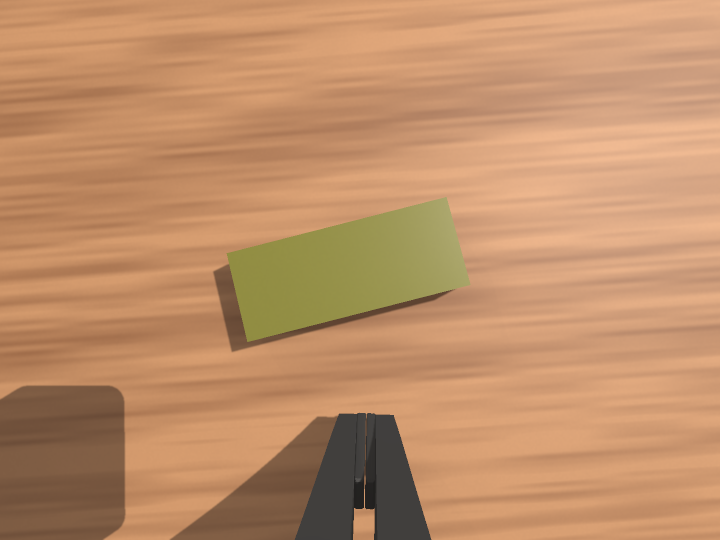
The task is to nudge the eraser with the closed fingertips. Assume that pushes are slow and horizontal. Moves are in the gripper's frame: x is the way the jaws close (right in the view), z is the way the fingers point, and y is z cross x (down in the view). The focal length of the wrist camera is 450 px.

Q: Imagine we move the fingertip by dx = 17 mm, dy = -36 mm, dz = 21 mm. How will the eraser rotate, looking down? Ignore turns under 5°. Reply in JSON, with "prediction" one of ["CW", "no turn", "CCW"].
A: {"prediction": "CCW"}
